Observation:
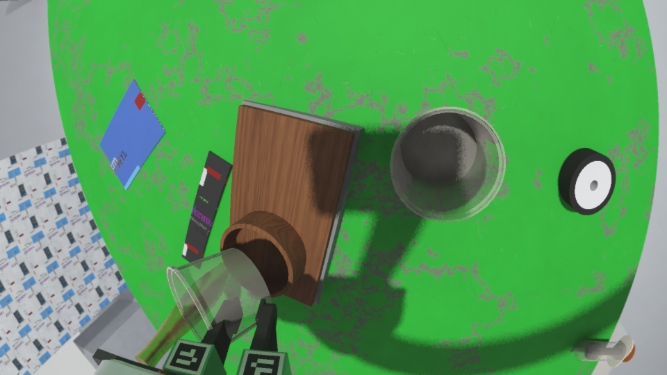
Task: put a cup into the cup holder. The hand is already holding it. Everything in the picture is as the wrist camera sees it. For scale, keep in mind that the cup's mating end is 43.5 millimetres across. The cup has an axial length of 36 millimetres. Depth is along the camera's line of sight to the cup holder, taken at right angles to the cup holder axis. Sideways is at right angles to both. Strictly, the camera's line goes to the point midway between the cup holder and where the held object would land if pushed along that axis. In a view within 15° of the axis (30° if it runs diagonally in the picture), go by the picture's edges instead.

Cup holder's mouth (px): (253, 263)
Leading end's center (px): (246, 284)
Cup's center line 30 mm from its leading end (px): (200, 308)
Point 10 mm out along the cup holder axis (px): (244, 272)
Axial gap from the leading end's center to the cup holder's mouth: 15.2 mm
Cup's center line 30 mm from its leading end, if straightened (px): (214, 318)
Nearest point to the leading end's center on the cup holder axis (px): (239, 277)

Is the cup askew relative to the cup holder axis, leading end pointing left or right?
Right

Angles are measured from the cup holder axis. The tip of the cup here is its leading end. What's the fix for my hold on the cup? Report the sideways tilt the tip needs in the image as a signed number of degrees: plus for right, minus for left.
-16°
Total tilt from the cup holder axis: 21°
